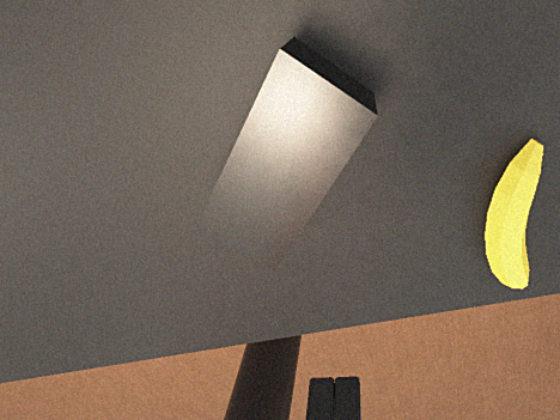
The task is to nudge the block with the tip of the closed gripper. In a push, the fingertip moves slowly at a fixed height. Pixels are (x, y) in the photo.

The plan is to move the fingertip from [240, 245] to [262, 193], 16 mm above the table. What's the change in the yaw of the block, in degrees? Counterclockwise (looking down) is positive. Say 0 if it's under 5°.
0
